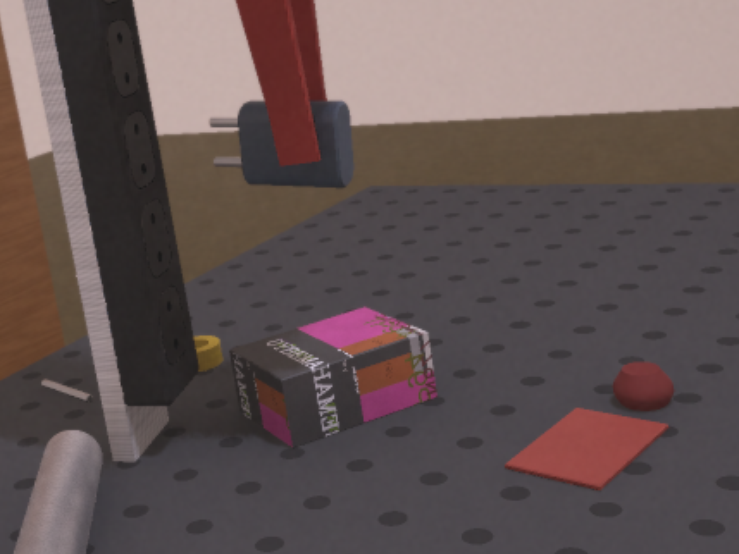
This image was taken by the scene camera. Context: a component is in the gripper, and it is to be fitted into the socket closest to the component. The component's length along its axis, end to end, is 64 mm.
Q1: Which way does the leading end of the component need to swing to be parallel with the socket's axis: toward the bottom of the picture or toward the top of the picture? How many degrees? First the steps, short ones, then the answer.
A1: Leading end at [212, 142]
50 mm back along its center line: [315, 144]
If it were straight, that would be at [318, 130]
The difference has a component of 13.2 px toward the bottom of the picture
At about 2.26 px/mm, that's 13.2 / 2.26 = 5.8 mm
Its tail end leans asin(5.8 / 50) = 7° that way, so its leading end points toward the top of the picture
Answer: down, 7°
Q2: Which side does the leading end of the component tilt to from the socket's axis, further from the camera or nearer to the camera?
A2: further
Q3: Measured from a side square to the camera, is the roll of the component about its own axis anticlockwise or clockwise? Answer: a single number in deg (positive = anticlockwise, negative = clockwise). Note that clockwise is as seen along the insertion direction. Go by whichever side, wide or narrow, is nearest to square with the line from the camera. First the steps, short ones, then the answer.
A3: Across its leading end, its midline runs from [210, 117] to [215, 166]
Square to the camera, that would run from [213, 117] to [212, 167]
So it's rolled about 16° anticlockwise
Answer: 16
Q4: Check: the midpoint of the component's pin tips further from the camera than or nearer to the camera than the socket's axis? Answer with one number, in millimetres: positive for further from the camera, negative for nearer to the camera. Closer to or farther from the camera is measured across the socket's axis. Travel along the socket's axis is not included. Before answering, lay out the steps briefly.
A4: Leading end at [212, 142], socket at [140, 149]
Gap along the axis ≈ 35.4 mm
Pushed straight in, it lands at [143, 149]
Its miss has a component of 2.7 px further from the camera
Scale that way ≈ 0.85 px/mm
Offset = 2.7 / 0.85 = 3.2 mm
Answer: 3.2
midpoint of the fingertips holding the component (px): [307, 153]
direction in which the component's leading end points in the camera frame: [-0.87, -0.02, 0.50]
